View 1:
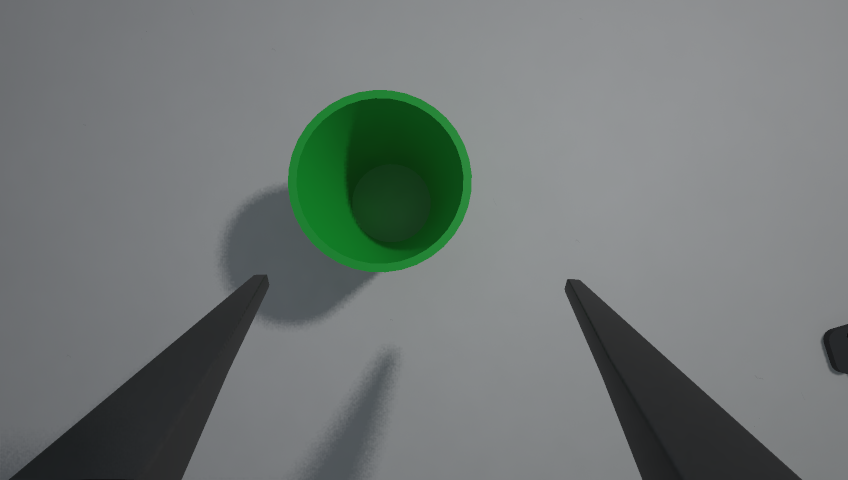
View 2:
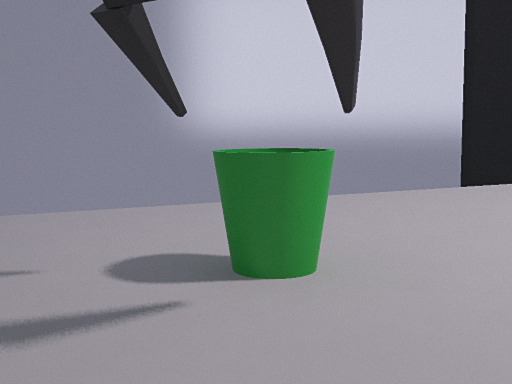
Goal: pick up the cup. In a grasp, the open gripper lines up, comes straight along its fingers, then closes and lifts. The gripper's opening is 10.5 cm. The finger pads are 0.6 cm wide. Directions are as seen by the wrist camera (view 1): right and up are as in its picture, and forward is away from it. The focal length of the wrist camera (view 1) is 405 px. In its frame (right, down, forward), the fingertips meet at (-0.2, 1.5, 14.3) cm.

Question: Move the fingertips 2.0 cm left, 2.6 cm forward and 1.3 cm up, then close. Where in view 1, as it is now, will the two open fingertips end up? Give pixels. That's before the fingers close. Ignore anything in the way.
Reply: (243, 243) and (495, 247)

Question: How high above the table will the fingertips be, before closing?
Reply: 7.0 cm

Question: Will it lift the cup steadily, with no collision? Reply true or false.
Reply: false
